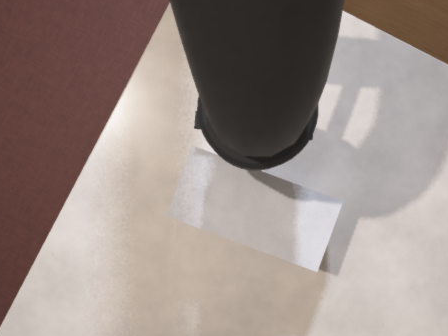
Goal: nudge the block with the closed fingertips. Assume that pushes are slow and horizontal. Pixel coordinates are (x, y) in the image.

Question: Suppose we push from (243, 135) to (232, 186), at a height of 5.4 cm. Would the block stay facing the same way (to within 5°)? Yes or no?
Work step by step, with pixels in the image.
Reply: In the image, it goes mostly down.
The center of mass is at (253, 205).
The push's line passes left of the center of mass.
Pushing down, left of the center of mass, turns it counterclockwise.
Answer: No
